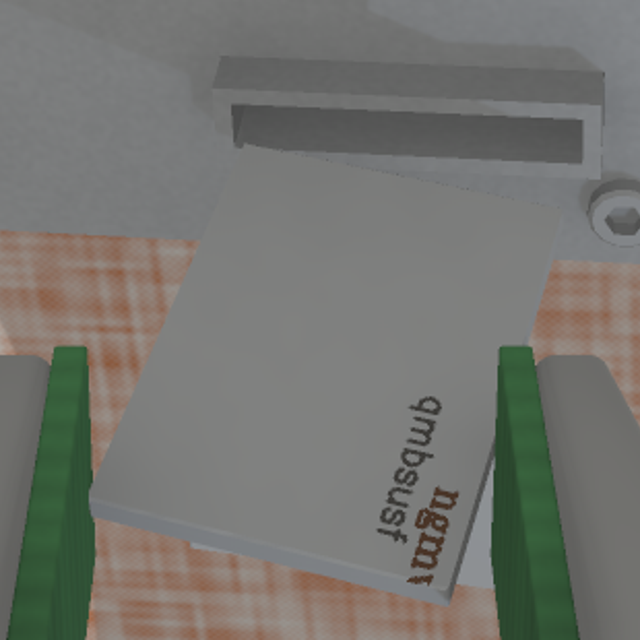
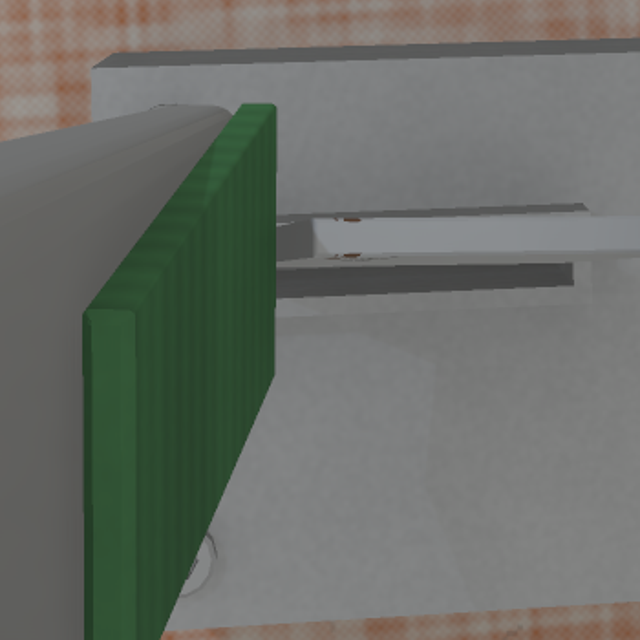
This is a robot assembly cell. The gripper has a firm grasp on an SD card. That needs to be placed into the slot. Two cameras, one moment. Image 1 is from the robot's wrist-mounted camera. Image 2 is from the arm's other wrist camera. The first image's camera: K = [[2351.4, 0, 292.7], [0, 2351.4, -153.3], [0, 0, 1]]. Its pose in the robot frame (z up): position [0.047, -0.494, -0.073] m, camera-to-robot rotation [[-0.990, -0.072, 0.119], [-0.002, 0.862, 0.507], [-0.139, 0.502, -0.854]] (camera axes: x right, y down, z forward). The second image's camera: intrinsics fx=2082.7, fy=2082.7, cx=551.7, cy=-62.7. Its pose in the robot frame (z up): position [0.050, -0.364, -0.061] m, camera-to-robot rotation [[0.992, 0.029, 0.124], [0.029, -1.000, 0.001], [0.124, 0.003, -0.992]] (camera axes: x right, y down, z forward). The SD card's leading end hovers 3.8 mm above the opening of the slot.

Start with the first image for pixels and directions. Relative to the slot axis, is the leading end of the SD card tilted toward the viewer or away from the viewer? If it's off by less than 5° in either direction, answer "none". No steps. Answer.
toward

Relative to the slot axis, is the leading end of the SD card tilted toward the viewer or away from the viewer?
toward

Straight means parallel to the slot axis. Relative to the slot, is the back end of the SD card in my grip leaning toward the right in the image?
No

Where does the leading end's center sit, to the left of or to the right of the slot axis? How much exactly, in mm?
0.3 mm right

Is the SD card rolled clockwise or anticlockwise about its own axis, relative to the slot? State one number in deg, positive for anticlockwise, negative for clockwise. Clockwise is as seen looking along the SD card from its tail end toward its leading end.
-2

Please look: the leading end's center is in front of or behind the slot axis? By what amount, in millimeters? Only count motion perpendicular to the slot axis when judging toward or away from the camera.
1.6 mm behind

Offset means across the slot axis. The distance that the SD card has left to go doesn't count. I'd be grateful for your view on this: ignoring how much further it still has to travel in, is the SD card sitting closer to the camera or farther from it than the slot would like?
farther

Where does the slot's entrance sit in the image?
(405, 133)

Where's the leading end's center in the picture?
(401, 183)

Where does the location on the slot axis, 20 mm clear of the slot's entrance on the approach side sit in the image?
(376, 315)

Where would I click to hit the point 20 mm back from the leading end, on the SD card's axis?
(320, 401)

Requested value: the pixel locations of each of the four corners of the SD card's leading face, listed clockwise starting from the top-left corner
(245, 141), (563, 207), (563, 226), (246, 160)

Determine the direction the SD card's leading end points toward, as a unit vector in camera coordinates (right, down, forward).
[0.31, -0.63, 0.72]

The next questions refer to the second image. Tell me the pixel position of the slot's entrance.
(395, 265)

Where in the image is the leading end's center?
(396, 250)

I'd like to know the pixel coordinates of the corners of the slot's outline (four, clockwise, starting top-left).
(212, 244), (572, 230), (573, 285), (213, 301)

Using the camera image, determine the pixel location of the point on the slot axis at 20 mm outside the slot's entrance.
(410, 316)

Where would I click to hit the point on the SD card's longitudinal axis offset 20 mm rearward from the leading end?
(470, 242)

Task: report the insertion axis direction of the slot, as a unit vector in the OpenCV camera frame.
[-0.12, 0.00, 0.99]

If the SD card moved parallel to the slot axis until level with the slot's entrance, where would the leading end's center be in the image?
(394, 242)

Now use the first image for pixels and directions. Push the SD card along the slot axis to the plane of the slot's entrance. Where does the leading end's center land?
(406, 151)

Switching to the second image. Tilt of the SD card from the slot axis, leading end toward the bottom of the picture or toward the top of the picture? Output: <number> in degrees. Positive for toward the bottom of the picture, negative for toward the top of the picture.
10

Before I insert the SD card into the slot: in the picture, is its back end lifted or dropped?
Lifted
